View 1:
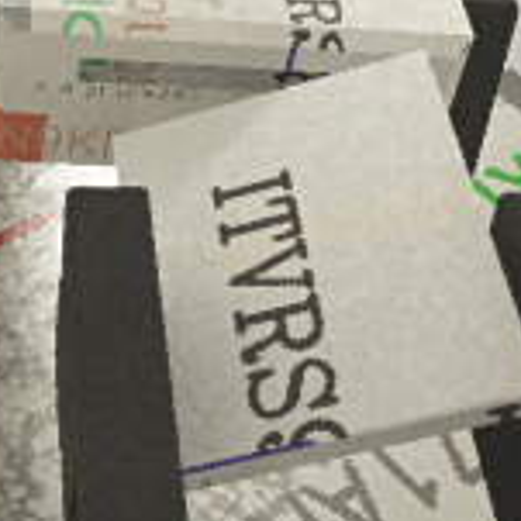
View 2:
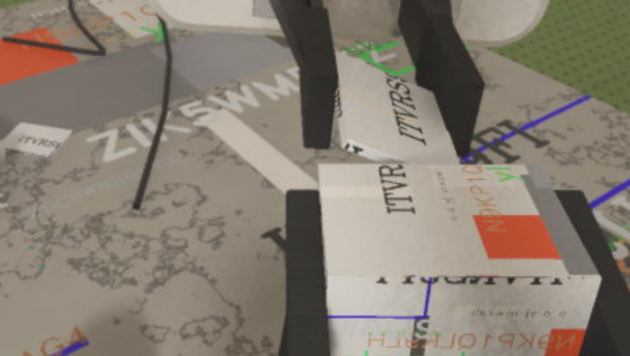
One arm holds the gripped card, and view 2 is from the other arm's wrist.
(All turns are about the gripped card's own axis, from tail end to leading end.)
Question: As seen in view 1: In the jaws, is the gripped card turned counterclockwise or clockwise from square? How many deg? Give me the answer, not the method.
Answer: Counterclockwise, 22 degrees
